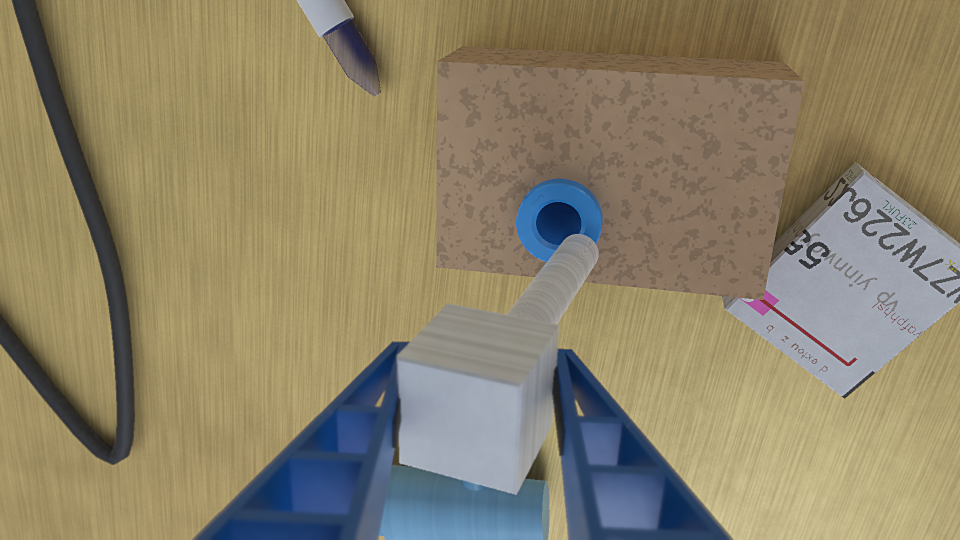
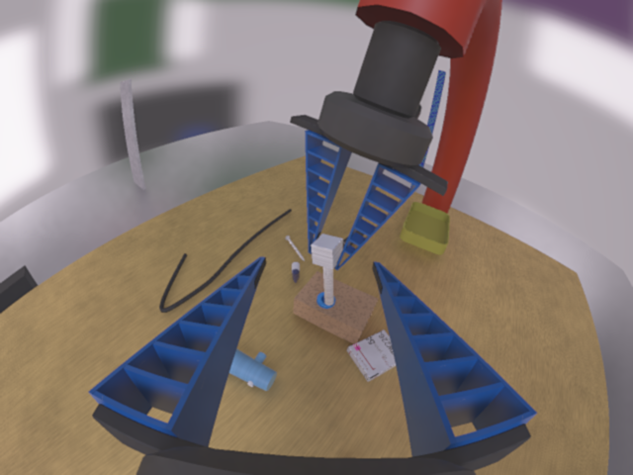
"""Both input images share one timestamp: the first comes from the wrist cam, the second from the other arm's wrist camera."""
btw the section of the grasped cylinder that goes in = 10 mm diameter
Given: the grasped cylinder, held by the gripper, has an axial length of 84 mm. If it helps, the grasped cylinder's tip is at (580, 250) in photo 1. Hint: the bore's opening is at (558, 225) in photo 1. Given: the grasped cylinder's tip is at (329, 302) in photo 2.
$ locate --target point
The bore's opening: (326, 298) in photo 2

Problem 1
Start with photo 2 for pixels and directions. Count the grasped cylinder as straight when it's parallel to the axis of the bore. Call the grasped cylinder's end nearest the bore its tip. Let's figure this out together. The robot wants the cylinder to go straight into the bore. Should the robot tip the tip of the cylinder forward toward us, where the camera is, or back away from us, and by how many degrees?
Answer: Back away from us, 2 degrees.

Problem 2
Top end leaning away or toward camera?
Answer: away

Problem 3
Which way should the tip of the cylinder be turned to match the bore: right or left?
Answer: Left

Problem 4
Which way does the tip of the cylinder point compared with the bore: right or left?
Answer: Right

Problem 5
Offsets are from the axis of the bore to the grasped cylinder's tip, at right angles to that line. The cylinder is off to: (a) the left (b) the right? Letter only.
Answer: b

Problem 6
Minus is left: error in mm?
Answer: 4.3 mm

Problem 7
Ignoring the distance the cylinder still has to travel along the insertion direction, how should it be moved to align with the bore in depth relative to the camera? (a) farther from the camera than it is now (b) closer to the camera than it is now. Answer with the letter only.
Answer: a
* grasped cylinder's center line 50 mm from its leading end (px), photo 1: (519, 337)
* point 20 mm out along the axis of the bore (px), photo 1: (549, 253)
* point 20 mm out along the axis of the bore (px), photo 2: (328, 287)
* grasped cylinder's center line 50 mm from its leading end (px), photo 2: (328, 269)
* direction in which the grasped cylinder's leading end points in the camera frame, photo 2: [0.06, 0.85, 0.53]
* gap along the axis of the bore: 2.6 mm
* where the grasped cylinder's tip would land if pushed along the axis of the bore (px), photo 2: (328, 304)
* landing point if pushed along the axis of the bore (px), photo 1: (581, 247)
